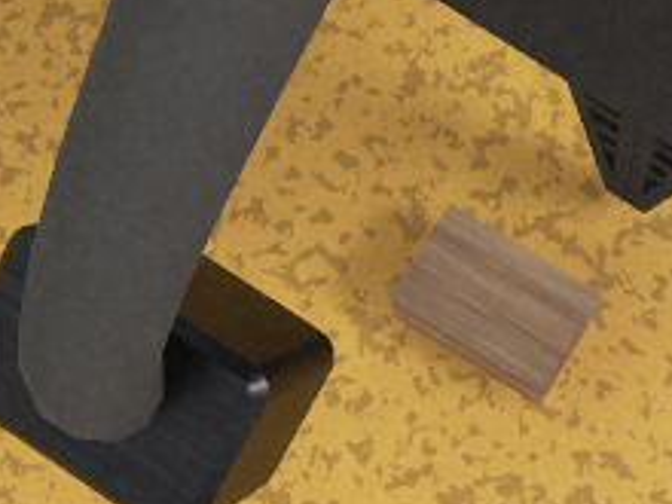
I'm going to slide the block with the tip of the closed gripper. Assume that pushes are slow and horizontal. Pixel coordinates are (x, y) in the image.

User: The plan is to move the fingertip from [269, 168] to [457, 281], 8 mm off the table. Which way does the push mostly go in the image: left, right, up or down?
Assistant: right

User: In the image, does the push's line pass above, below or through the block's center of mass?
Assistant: Through it

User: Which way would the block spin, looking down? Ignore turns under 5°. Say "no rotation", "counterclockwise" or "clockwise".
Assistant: no rotation
